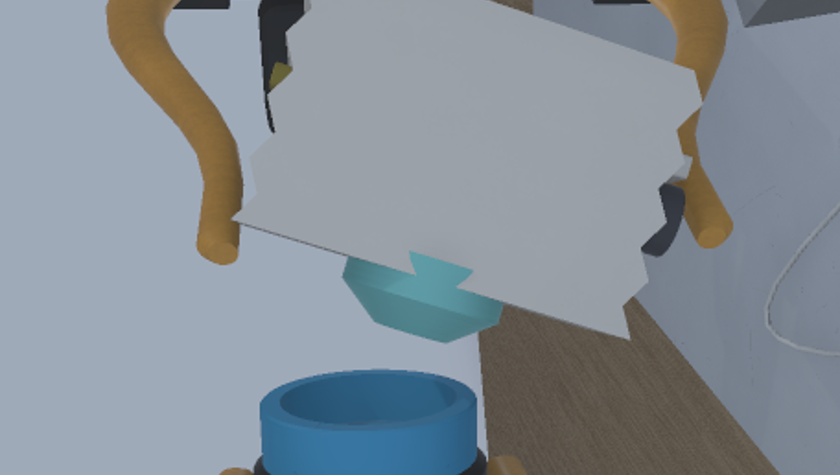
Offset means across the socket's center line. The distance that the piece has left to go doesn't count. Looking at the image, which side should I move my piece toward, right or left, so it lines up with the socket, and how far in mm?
Left, 7 mm

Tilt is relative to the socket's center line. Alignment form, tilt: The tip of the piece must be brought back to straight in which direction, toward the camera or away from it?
The tip must be brought back 10° away from the camera.

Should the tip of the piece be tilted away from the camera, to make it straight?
Yes

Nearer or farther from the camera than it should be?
nearer

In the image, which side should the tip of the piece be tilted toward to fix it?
Right

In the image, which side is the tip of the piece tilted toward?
Left
